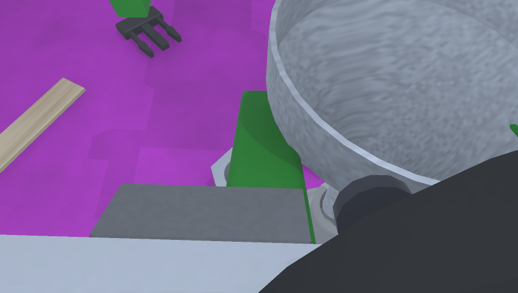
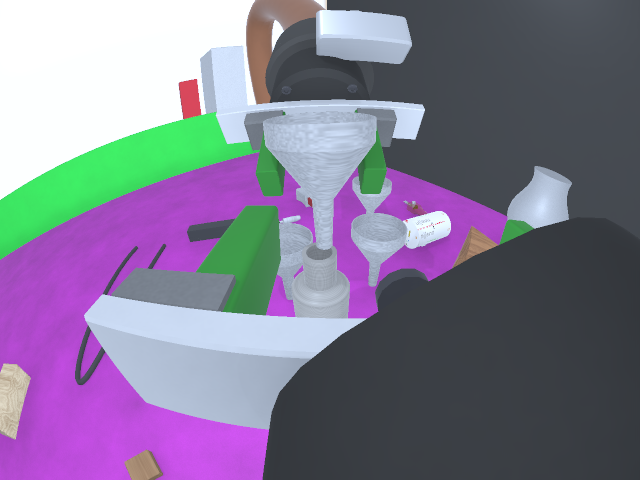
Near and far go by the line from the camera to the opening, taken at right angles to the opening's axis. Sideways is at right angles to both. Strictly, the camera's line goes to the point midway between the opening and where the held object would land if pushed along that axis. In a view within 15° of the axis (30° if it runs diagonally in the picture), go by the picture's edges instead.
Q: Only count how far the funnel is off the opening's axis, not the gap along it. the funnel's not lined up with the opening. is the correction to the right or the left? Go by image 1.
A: to the right
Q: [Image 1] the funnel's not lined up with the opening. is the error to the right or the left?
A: to the left
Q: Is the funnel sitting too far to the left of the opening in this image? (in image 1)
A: Yes
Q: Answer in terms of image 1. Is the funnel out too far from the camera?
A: No
